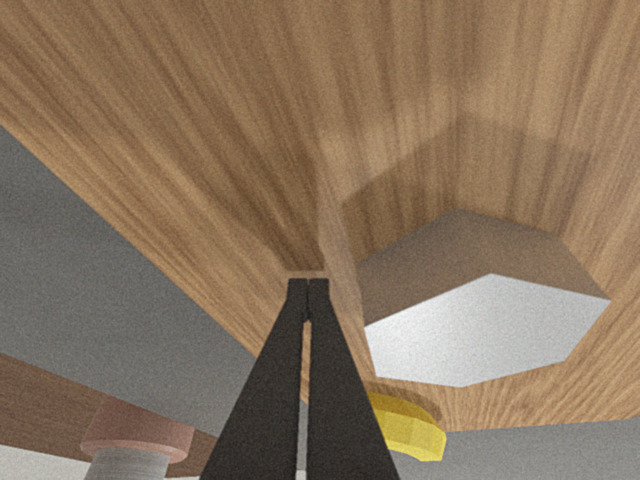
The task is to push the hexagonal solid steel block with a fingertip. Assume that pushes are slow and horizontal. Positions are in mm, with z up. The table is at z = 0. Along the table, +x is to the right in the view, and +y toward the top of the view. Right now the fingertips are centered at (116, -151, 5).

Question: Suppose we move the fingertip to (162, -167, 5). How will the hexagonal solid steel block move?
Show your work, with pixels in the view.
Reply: The push goes from (309, 284) to (420, 307).
In the view, it goes mostly right.
The center of mass is at (458, 311). Projected to the push's height, it's at (452, 293).
The push's line passes below the center of mass.
Pushing right, below the center of mass, turns it counterclockwise.
Answer: It slides, and turns counterclockwise by about 15° (seen from above).
